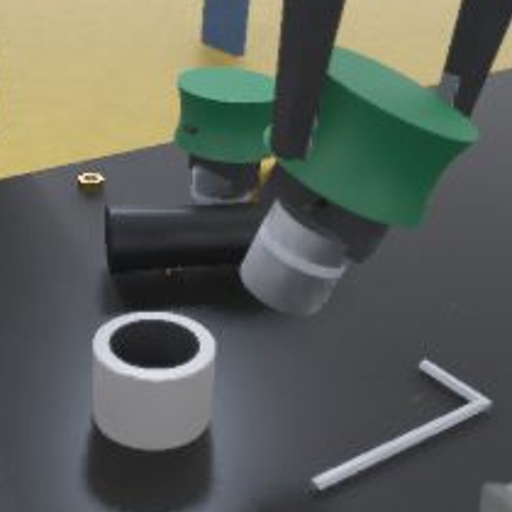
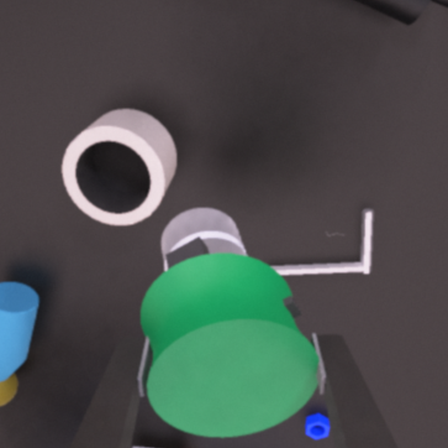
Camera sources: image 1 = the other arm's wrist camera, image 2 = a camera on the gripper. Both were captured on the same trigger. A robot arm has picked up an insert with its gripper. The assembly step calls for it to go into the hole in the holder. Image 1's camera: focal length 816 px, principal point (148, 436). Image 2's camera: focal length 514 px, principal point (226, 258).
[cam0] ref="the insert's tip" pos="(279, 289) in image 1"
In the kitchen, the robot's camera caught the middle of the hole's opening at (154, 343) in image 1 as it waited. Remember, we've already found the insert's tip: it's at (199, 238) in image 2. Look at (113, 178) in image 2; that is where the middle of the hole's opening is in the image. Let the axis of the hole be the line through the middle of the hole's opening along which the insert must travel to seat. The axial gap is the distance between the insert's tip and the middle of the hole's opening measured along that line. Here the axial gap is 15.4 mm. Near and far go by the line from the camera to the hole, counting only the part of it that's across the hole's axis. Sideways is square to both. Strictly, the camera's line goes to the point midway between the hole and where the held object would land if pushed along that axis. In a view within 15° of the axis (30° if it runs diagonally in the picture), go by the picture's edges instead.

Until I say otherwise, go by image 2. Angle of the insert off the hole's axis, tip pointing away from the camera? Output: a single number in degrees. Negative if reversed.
-2
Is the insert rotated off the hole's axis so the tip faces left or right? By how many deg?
left, 19 deg
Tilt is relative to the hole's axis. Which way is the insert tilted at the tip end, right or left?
Left
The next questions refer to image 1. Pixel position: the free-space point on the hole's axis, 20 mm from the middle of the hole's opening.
(157, 274)
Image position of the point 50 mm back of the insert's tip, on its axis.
(385, 100)
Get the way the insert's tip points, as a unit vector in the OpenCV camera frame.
[-0.35, 0.69, 0.63]
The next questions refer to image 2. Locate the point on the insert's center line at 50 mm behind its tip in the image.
(234, 375)
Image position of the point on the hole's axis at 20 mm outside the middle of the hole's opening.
(93, 203)
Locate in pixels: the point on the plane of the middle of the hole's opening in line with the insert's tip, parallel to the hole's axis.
(205, 217)
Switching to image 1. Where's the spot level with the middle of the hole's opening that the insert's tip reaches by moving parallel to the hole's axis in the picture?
(271, 340)
